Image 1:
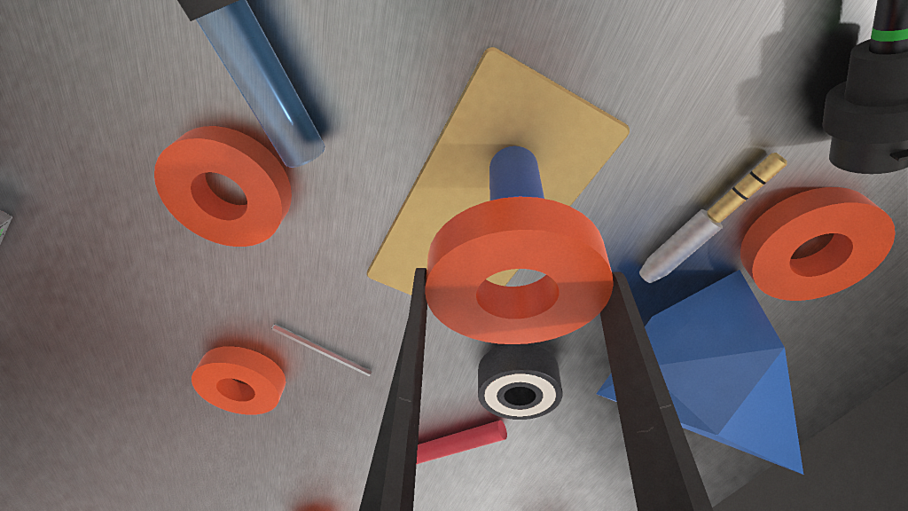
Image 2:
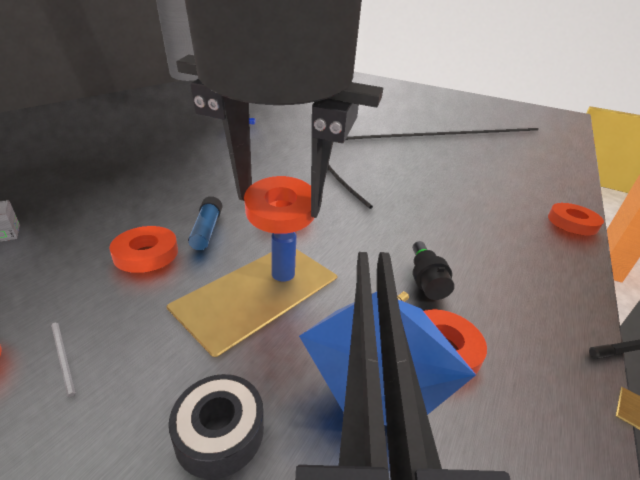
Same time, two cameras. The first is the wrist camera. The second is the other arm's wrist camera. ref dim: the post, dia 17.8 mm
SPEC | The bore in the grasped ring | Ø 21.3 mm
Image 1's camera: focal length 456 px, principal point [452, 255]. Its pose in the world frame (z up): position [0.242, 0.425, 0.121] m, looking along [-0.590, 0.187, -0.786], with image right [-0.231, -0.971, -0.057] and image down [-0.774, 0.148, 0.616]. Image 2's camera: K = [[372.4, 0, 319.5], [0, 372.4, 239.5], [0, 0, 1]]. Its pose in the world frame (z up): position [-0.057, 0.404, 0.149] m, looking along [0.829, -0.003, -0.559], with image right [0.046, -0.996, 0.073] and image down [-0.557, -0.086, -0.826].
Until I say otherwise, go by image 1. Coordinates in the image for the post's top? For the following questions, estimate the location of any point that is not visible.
[519, 223]
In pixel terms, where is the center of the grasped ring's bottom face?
[514, 262]
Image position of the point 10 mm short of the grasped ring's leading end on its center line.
[516, 291]
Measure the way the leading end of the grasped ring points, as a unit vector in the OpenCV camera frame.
[0.03, -0.74, 0.67]
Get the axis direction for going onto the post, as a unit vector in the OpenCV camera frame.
[0.06, -0.62, 0.79]
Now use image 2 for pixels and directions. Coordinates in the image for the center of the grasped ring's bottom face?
[281, 210]
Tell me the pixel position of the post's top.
[284, 234]
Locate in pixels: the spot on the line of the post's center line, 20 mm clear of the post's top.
[284, 209]
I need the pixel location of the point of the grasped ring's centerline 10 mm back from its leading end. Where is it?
[280, 198]
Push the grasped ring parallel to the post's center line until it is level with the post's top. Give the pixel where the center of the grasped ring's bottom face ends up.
[280, 233]
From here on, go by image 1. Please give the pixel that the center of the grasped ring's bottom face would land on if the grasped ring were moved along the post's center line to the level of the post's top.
[511, 223]
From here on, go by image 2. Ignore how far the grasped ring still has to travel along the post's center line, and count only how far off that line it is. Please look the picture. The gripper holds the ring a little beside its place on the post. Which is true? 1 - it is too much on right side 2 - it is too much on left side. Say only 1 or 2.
2
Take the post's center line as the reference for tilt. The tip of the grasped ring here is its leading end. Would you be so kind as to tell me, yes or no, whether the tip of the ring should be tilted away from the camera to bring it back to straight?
No
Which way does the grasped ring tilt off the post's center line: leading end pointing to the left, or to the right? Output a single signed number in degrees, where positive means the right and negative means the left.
2
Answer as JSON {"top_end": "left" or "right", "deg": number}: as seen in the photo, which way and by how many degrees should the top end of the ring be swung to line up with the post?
{"top_end": "right", "deg": 2}
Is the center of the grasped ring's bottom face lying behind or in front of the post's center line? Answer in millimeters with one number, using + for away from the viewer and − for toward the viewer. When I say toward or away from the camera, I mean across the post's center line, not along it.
0.7
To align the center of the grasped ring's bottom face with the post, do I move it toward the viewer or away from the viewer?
Toward
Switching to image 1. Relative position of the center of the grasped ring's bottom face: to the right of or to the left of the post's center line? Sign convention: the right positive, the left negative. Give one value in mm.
-2.4
